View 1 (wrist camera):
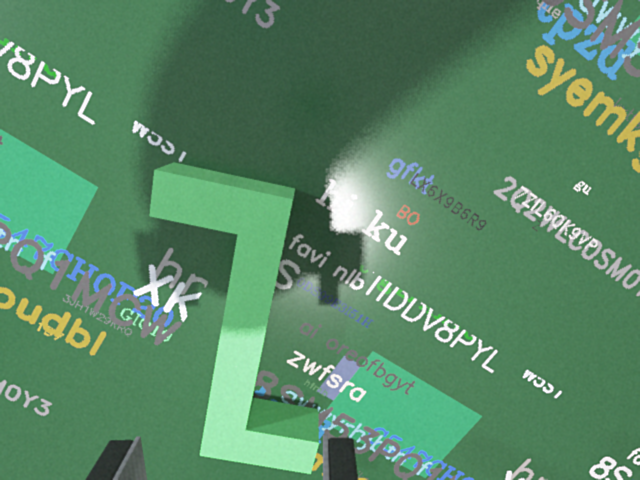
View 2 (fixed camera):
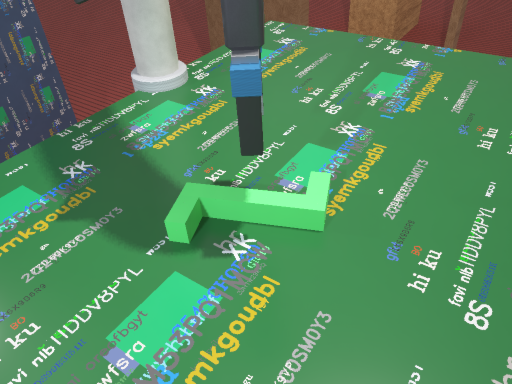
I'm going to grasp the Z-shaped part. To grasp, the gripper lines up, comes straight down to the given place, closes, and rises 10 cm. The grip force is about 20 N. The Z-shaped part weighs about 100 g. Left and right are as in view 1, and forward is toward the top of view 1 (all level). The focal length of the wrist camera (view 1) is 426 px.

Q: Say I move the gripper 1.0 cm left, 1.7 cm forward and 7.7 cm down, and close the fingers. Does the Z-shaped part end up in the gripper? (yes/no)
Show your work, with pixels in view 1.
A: Open fingertips: (179, 306) and (299, 305)
Their height above the table: 1.5 cm
Way in: clear.
The fingers overlap it by 1.1 cm from their tips.
Width at the pads: 2.3 cm
Once gripped, the pads press on it head-on.
Weight: about 100 g
Center of mass: (245, 326), 1.2 cm horizontally from the middle of where it's gripped
The pads can hold that.
Answer: yes

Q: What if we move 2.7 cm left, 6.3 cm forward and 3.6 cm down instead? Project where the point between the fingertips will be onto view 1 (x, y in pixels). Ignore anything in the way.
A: (168, 240)

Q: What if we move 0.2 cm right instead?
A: (240, 457)

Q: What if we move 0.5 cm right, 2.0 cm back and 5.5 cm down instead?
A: (268, 399)

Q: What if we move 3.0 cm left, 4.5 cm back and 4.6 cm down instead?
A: (192, 459)

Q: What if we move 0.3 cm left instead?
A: (224, 458)

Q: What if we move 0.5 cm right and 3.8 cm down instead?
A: (262, 385)
